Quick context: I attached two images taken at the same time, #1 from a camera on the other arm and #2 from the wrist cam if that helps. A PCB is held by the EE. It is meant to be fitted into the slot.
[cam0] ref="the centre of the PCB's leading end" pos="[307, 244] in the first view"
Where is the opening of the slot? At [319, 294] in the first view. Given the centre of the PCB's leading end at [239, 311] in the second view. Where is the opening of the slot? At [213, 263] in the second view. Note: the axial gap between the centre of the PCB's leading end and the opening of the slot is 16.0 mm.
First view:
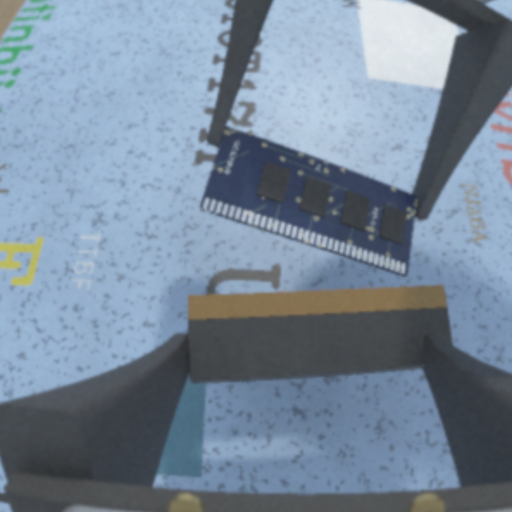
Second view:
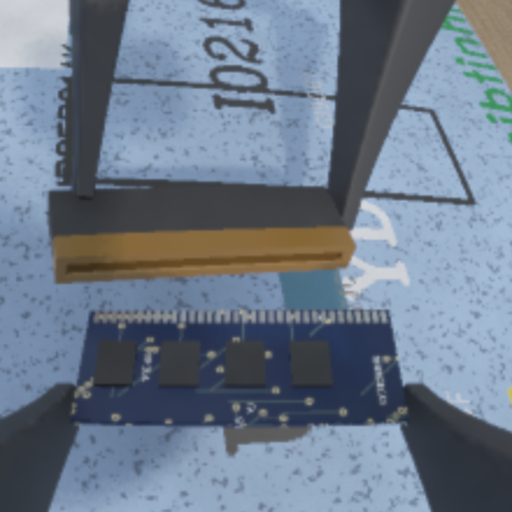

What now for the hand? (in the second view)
Swing the PCB's tail end 14 deg right and 7 deg away from the camera, pivoting on its leading end. Twist it 12 deg clockwise, as seen from its tail end. Shift the PCB 2.0 mm left and 0.7 mm towards the camera. Then slide it straight in.
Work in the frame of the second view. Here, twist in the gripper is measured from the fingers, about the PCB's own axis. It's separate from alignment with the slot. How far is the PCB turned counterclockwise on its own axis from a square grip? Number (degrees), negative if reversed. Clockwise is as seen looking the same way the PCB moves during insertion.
0
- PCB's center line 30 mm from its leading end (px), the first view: [325, 163]
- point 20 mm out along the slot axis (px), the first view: [313, 232]
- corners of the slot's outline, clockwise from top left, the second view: [69, 266], [343, 253], [339, 261], [68, 274]
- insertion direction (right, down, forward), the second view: [-0.26, -0.75, 0.61]
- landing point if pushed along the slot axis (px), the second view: [222, 262]
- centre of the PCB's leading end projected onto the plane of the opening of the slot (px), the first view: [312, 294]
